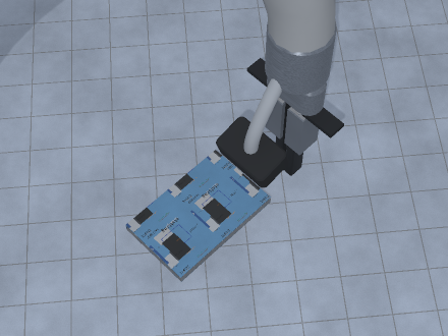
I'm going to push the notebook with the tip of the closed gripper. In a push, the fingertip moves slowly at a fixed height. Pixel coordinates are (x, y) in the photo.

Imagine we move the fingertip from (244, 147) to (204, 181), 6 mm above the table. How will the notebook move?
It slides, and turns counterclockwise by about 5° (seen from above).
